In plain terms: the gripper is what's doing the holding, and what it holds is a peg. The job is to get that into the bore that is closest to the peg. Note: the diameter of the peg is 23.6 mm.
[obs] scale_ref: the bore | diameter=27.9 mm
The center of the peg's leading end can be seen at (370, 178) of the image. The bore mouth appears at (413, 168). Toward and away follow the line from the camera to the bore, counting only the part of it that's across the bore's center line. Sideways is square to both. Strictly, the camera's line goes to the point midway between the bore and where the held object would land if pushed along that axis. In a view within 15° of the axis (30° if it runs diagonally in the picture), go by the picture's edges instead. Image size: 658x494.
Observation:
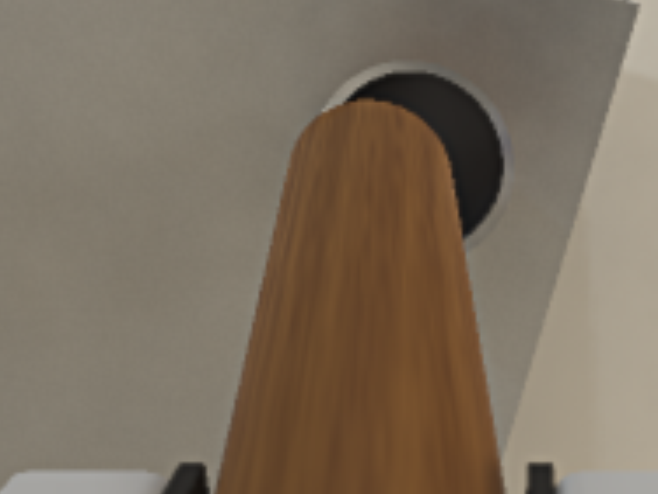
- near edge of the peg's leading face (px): (398, 117)
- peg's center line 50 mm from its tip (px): (366, 342)
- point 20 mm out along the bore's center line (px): (399, 204)
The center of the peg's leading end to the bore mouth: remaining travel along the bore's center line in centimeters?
Hard to tell from nearly end-on: roughly 0.00 to 1.40 cm. A look from the side would settle it.
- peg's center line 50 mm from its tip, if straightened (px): (306, 302)
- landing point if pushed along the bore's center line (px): (378, 164)
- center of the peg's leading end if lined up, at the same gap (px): (407, 182)
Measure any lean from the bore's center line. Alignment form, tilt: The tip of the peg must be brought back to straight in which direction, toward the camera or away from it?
The tip must be brought back 2° away from the camera.
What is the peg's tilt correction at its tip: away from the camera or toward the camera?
The tip needs 2° away from the camera.
